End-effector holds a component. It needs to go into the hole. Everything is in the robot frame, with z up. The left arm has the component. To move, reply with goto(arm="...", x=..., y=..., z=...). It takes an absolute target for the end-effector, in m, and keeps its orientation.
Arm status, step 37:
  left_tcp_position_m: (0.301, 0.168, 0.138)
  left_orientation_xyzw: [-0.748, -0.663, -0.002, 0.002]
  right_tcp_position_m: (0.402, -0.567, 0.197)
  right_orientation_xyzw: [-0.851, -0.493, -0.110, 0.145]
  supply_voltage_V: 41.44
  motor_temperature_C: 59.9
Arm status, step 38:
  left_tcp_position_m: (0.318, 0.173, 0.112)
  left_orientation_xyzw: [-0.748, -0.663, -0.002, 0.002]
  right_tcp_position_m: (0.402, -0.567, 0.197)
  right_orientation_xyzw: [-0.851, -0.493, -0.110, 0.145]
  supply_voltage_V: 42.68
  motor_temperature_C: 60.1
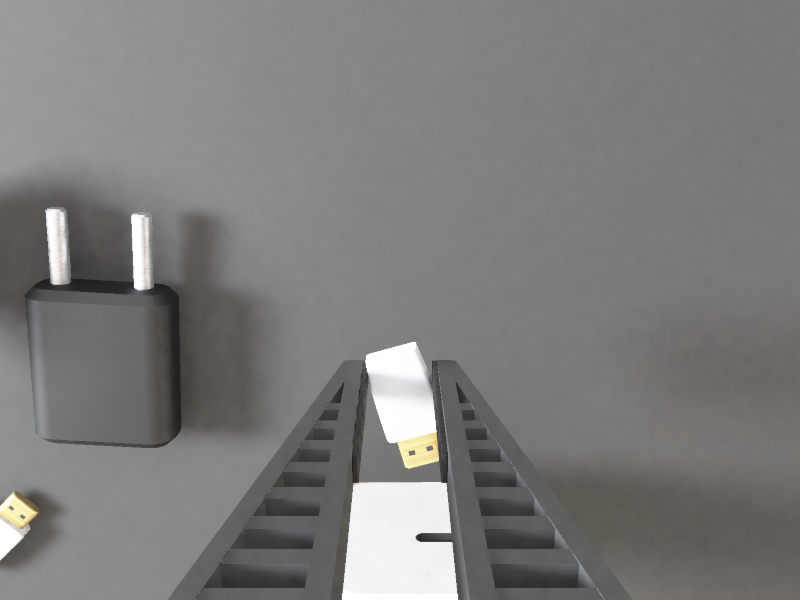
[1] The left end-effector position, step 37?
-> (0.301, 0.168, 0.138)
